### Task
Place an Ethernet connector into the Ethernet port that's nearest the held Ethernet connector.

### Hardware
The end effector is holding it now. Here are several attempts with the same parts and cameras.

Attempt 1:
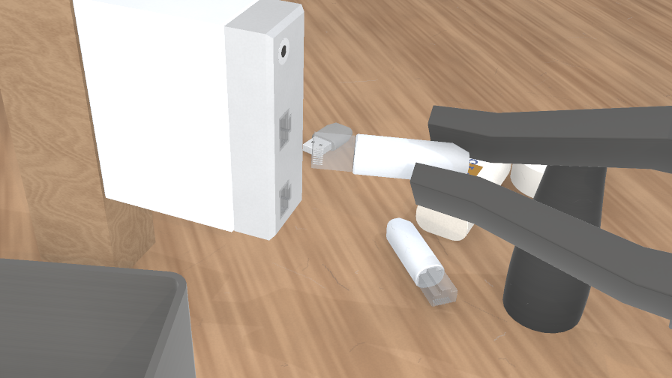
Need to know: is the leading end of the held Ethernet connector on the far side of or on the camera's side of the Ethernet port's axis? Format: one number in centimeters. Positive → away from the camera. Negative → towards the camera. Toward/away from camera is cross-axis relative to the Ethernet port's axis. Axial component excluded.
-0.14
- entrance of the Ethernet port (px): (284,130)
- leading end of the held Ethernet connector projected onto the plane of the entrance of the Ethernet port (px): (279,142)

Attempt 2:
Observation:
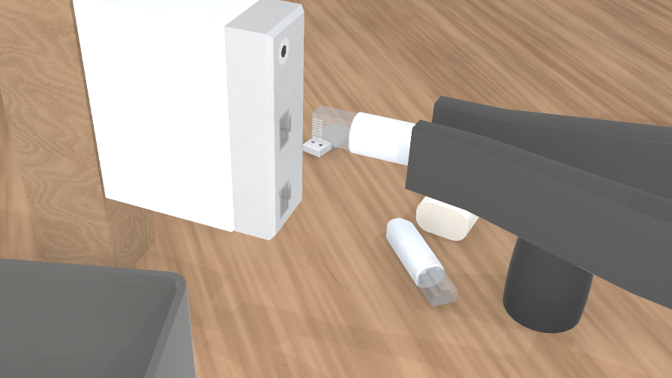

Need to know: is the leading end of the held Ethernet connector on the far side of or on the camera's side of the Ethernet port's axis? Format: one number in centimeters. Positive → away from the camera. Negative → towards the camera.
-0.26
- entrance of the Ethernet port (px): (284,130)
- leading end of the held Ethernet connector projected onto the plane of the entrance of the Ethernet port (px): (284,116)
